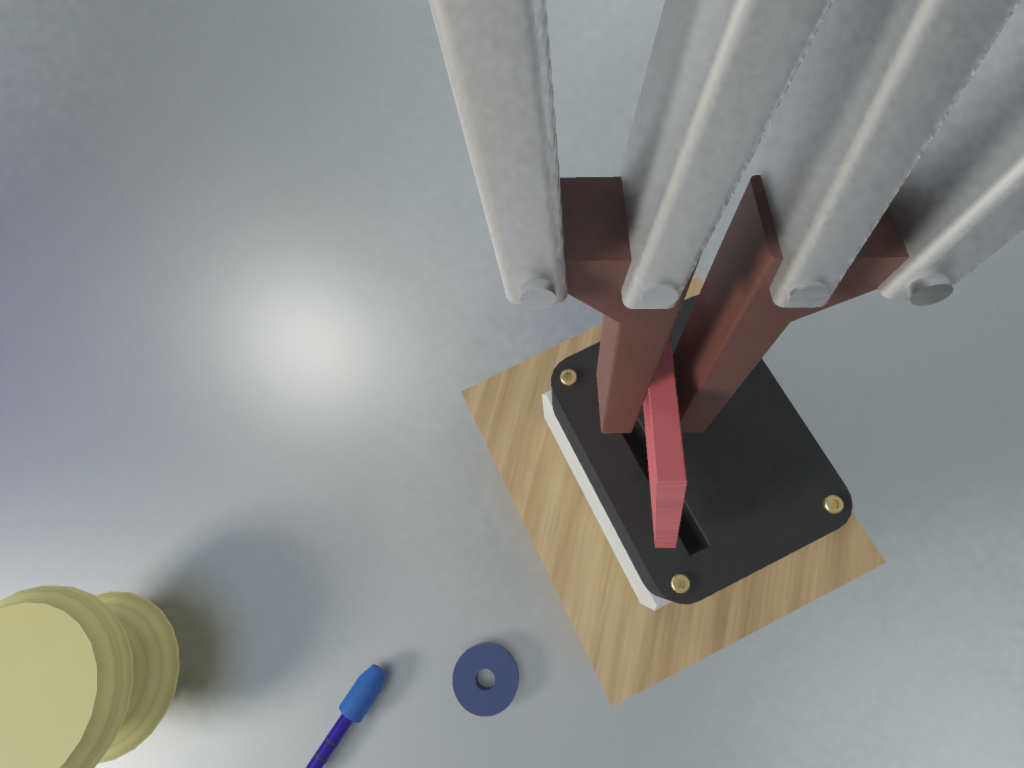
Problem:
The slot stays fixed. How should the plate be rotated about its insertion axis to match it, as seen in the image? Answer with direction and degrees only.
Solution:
counterclockwise 26 degrees
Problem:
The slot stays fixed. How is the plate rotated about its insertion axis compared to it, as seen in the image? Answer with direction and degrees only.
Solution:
clockwise 26 degrees
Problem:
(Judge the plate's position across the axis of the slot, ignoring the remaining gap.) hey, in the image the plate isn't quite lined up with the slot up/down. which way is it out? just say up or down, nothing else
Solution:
up
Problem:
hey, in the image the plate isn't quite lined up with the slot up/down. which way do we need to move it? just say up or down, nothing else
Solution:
down
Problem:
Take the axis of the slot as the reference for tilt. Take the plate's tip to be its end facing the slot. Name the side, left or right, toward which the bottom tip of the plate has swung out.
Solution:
right
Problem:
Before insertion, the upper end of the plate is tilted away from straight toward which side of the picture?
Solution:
Left
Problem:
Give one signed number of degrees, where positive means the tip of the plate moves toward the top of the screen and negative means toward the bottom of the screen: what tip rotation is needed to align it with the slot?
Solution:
10
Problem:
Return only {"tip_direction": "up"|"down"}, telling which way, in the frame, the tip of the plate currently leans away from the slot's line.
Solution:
{"tip_direction": "down"}
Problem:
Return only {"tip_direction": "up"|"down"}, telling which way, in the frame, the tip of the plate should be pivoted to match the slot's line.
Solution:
{"tip_direction": "up"}
